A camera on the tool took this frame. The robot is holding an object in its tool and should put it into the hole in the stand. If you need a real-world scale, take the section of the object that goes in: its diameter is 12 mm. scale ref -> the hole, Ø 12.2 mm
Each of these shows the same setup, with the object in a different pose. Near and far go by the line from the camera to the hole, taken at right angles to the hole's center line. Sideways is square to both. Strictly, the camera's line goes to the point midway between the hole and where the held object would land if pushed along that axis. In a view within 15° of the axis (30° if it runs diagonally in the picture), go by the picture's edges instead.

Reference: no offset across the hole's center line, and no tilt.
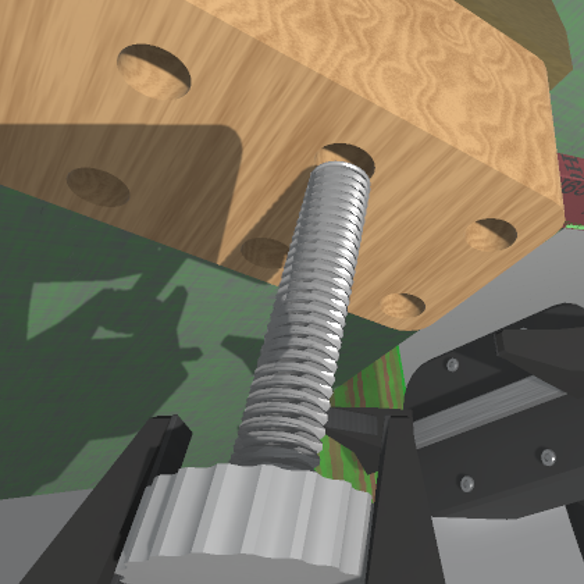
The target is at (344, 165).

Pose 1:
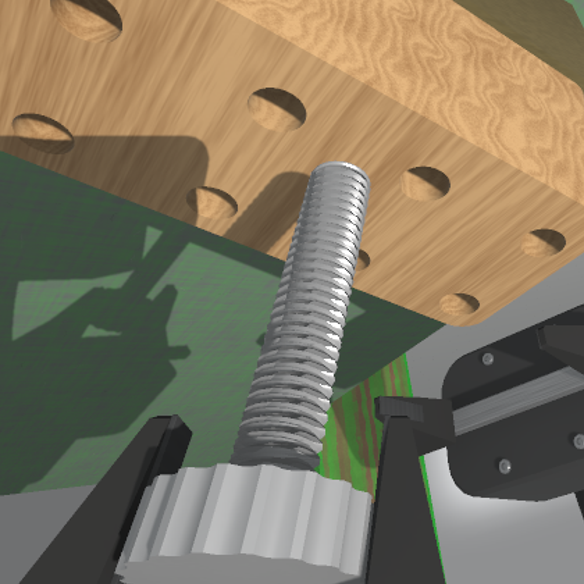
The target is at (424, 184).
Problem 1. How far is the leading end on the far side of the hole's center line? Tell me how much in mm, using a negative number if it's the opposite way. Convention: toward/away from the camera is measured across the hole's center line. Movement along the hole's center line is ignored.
-15.2
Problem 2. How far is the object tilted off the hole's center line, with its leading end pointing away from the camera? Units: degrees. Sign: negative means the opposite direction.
0

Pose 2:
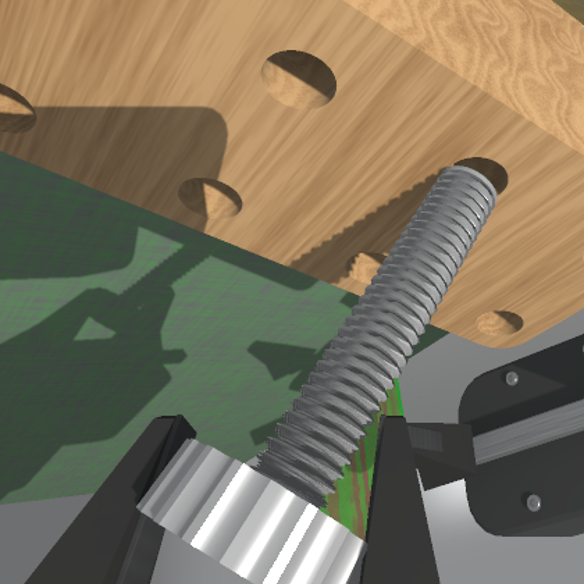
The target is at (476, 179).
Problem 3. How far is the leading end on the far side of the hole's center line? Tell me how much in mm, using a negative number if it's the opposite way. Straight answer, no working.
-0.7
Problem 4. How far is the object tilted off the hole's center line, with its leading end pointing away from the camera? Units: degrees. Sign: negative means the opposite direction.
-5

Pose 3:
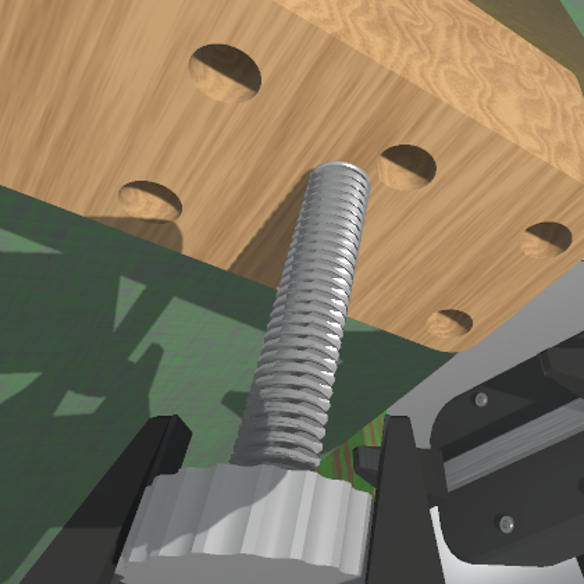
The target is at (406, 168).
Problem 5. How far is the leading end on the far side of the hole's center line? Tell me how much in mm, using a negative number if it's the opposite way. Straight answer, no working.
2.9
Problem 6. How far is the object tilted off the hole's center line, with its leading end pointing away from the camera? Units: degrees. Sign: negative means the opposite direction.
-6

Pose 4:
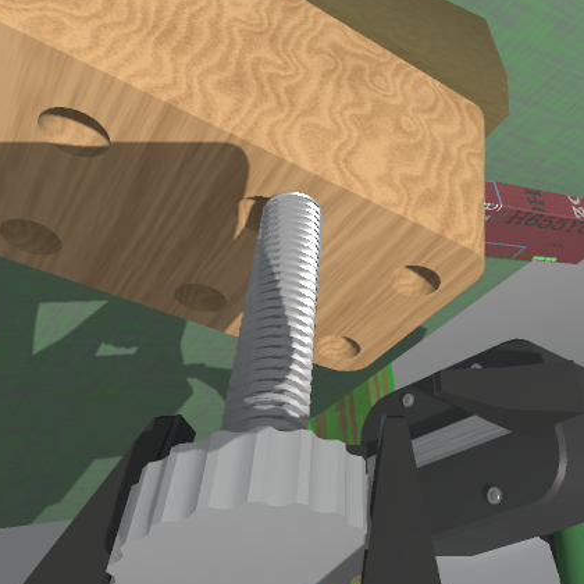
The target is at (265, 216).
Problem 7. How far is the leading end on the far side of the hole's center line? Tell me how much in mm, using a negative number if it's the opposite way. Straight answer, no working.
-5.6
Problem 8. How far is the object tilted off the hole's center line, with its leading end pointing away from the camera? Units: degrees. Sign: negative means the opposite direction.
12

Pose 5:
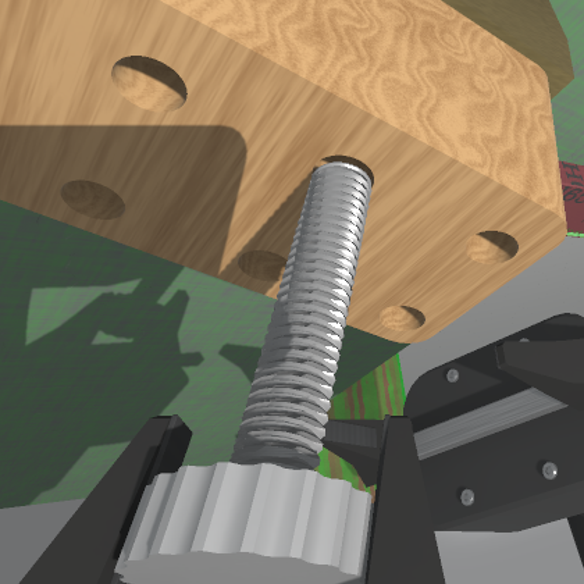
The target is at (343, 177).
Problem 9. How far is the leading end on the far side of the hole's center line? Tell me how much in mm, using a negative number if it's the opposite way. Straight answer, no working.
0.0

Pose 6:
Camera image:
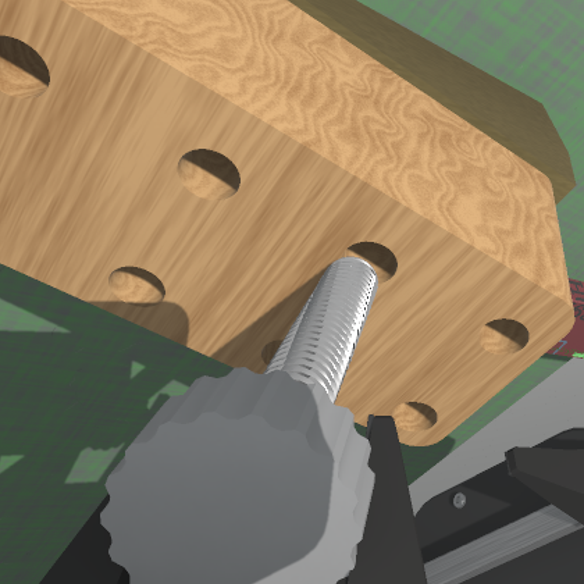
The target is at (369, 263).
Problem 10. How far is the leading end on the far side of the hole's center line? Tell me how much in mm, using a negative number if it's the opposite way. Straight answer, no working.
4.0
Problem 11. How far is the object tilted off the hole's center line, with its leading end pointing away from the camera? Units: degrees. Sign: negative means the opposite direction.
18

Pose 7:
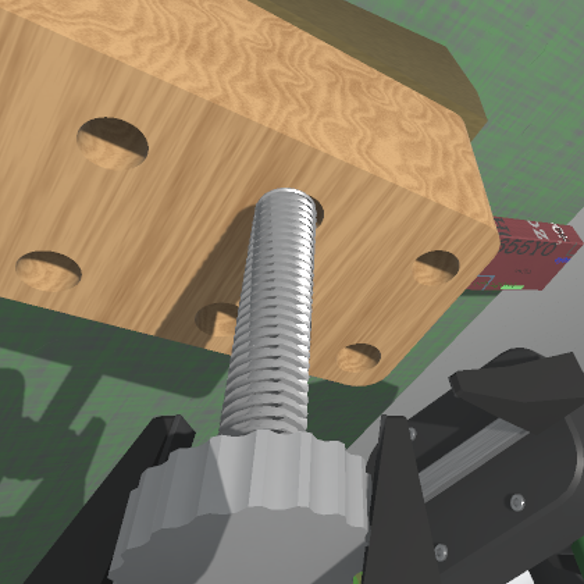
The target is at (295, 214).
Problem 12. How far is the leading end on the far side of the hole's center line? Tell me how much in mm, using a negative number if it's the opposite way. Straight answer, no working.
-7.4
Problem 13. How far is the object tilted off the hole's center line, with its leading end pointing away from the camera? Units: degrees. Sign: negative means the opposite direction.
0
